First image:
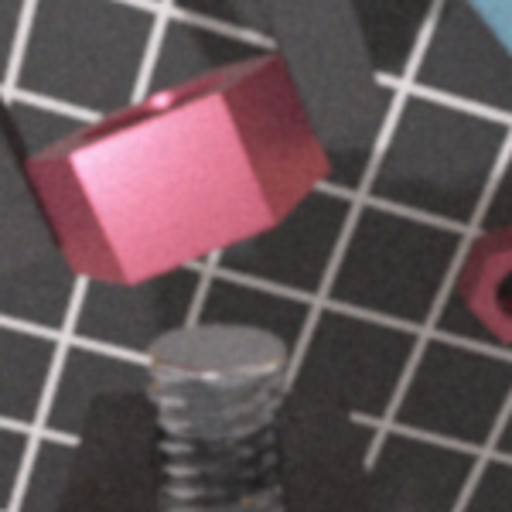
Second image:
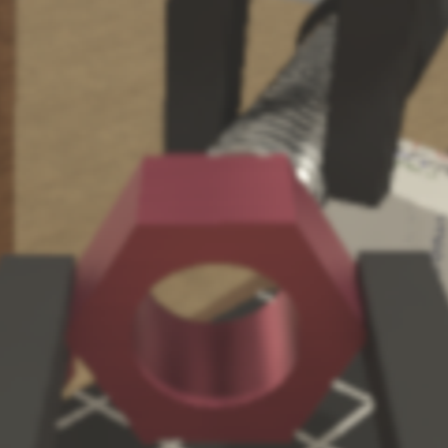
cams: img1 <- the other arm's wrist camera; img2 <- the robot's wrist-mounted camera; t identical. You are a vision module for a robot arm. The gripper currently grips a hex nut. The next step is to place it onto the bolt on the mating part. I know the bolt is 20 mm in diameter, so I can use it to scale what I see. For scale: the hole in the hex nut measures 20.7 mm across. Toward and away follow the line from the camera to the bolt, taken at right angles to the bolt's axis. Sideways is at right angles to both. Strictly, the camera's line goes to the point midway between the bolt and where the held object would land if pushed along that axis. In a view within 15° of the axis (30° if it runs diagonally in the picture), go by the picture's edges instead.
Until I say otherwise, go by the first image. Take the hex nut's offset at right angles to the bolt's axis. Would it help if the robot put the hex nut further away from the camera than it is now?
Yes
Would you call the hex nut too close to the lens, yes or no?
Yes
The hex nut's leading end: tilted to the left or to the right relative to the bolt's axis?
right
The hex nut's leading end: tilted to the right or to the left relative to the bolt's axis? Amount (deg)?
right, 23°
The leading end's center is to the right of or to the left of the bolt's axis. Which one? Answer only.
left
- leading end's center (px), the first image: (202, 224)
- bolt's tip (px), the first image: (217, 345)
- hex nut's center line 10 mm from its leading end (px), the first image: (172, 156)
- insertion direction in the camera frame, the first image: [0.00, 0.98, 0.20]
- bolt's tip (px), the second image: (249, 204)
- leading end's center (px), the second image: (216, 258)
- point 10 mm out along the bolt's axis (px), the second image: (224, 239)
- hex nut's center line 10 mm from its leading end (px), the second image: (216, 303)
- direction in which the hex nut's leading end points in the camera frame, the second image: [-0.02, -0.38, 0.93]
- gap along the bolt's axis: 18 mm
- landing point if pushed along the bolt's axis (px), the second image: (262, 194)
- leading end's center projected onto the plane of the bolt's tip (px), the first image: (202, 351)
